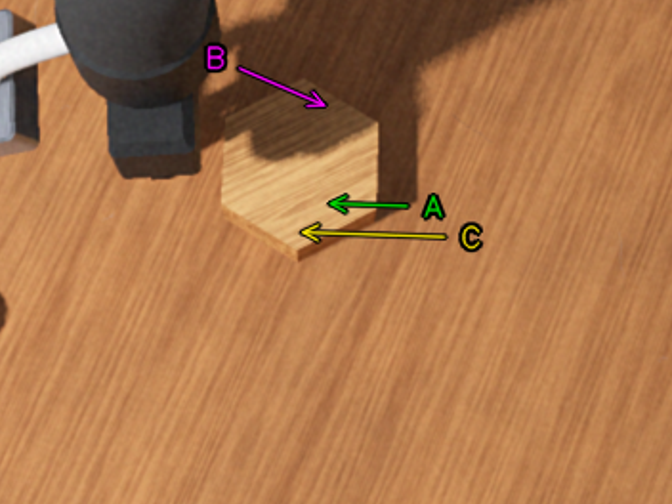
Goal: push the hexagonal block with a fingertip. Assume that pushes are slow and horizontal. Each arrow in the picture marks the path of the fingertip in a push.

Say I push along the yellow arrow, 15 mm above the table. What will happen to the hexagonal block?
It slides, and turns clockwise by about 30° (seen from above).
